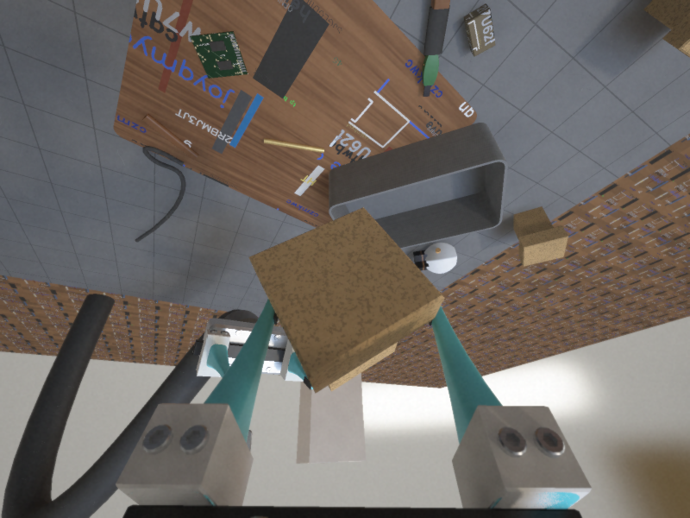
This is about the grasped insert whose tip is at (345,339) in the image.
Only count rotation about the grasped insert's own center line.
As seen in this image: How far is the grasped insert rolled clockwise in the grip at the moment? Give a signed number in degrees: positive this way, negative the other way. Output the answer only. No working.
-32
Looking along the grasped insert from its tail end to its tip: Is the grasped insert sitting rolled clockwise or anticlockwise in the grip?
Anticlockwise
